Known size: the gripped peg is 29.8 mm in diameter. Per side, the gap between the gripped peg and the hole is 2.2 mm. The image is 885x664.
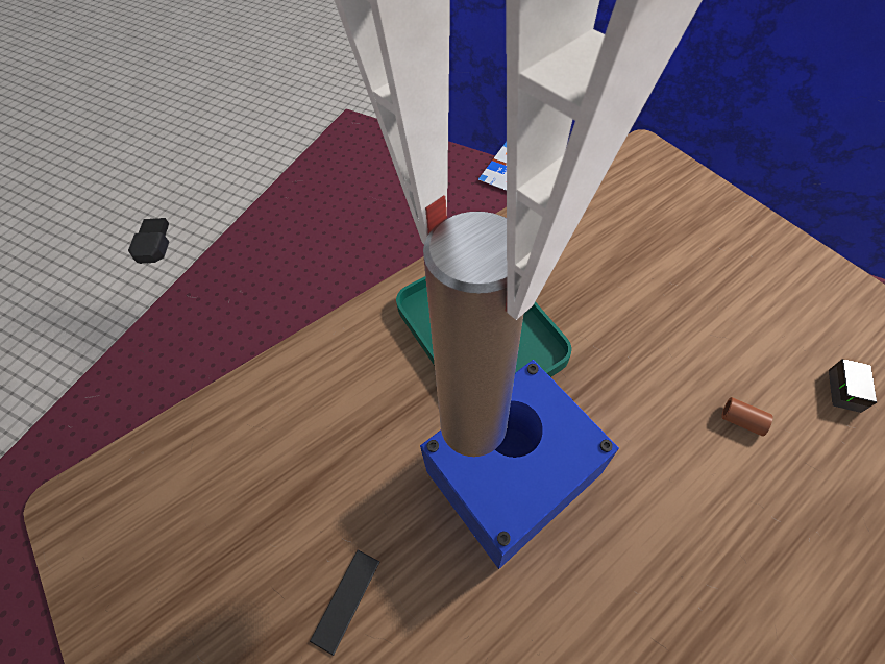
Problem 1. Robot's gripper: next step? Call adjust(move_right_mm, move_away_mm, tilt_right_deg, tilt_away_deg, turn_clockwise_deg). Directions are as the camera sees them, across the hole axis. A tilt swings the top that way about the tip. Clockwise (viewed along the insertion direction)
adjust(20.4, 26.8, 0, -3, 0)
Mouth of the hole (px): x=513, y=428
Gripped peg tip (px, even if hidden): x=473, y=425
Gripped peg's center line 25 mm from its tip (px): x=474, y=401
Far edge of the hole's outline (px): x=515, y=401
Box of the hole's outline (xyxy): [484, 400, 542, 457]
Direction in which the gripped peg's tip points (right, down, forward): [-0.01, 0.61, 0.79]
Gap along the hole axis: 7.01 cm
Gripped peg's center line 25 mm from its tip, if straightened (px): x=473, y=403
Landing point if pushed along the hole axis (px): x=474, y=470
